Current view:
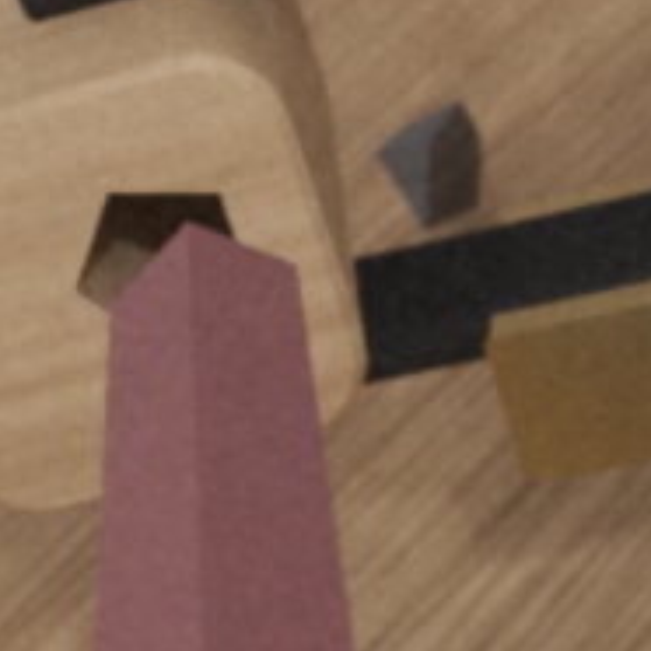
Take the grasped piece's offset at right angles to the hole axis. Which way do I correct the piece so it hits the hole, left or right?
left
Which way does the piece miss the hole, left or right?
right
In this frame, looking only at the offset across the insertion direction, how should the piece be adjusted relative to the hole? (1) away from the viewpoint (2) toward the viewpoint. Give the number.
1
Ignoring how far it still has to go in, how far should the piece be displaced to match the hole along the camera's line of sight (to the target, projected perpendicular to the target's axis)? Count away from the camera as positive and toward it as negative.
+5.4 mm
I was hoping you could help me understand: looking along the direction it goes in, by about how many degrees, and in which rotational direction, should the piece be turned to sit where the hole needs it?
23° counterclockwise
